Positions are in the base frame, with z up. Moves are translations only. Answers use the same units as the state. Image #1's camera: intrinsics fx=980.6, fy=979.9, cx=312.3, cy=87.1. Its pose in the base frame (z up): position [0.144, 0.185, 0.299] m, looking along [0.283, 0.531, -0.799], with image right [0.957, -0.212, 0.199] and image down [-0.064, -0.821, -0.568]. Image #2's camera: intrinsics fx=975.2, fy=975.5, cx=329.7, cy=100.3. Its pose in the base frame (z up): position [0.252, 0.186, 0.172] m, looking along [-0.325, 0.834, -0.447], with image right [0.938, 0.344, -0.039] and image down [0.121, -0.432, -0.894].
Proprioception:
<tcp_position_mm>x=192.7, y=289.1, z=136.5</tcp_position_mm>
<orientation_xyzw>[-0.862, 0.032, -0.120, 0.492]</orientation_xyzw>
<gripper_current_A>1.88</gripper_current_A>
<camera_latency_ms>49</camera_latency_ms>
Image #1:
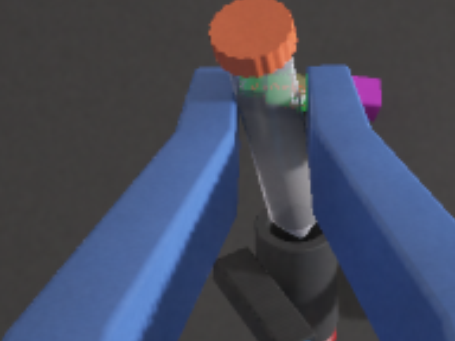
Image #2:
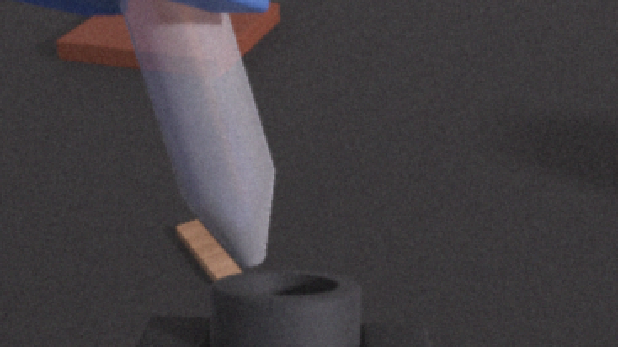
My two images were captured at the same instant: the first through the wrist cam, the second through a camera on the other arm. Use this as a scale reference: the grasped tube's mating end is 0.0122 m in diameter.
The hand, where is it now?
x=192.7, y=289.1, z=136.5
